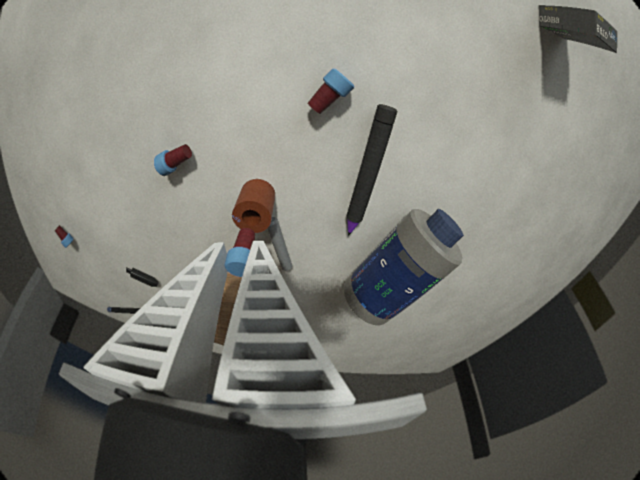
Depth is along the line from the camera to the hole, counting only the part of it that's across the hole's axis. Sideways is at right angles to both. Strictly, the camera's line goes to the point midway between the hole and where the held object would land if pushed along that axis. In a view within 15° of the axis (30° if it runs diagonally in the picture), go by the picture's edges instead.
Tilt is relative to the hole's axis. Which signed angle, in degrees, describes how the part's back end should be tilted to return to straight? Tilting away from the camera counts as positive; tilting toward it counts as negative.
-7.2°
